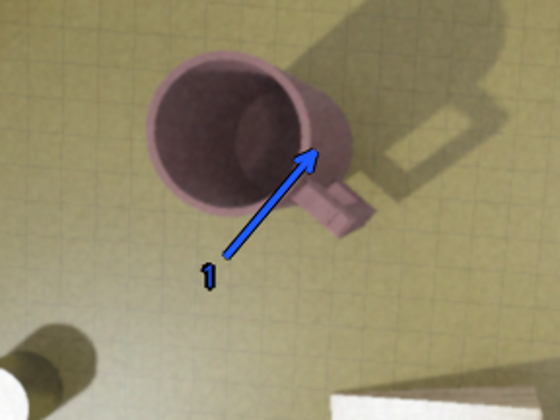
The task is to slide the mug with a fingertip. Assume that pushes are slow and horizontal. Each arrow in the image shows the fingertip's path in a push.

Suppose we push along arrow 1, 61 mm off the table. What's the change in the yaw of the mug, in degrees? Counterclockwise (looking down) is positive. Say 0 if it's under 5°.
33
